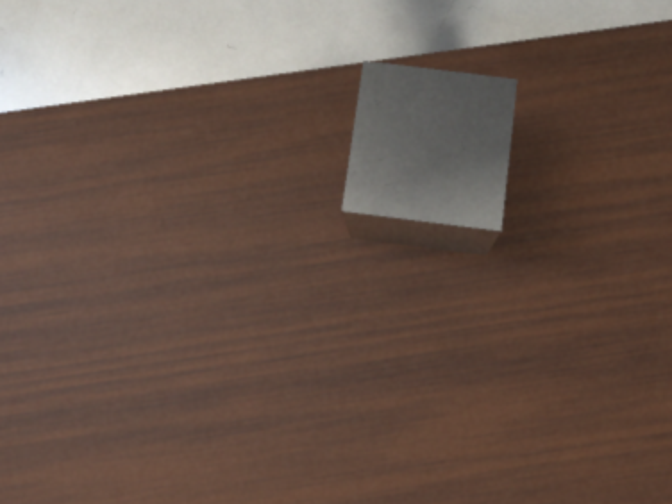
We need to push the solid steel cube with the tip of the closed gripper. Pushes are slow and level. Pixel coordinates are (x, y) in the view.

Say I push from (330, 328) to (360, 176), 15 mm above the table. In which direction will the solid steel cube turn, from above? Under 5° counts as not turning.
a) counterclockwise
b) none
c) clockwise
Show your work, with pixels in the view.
In the view, it goes mostly up.
The center of mass is at (428, 163).
The push's line passes left of the center of mass.
Pushing up, left of the center of mass, turns it clockwise.
Answer: c
